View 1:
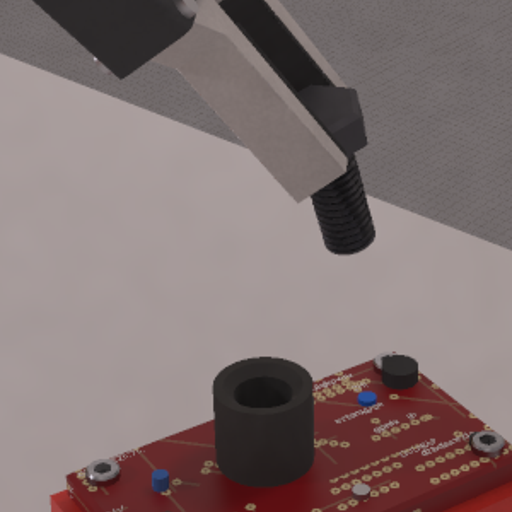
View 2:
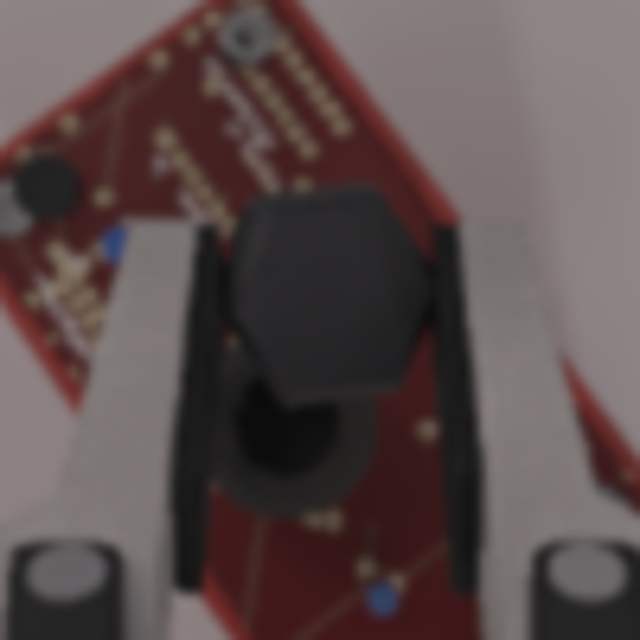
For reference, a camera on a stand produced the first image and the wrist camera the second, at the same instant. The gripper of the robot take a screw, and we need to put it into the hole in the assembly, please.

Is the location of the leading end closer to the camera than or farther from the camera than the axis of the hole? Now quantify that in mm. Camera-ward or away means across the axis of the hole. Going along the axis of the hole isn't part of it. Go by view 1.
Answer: 1.5 mm closer

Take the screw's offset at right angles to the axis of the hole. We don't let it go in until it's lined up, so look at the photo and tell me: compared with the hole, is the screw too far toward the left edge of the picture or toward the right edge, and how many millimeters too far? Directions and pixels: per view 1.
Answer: Toward the right edge, 17.0 mm

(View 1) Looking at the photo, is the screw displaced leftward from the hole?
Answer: No

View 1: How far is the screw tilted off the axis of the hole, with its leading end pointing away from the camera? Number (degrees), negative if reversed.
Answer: 9

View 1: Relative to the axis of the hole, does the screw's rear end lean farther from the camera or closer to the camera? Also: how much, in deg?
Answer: 9° closer
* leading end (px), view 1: [350, 239]
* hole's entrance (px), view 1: [263, 384]
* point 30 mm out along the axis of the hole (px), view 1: [258, 249]
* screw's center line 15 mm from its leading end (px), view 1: [332, 175]
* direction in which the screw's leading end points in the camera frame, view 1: [0.23, 0.81, 0.54]
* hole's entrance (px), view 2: [285, 423]
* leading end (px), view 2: [281, 241]
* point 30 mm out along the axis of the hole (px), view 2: [278, 433]
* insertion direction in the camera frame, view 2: [0.00, 0.22, 0.98]
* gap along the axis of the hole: 32.7 mm
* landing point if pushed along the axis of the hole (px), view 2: [288, 259]
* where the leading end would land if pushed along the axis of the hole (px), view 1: [351, 387]
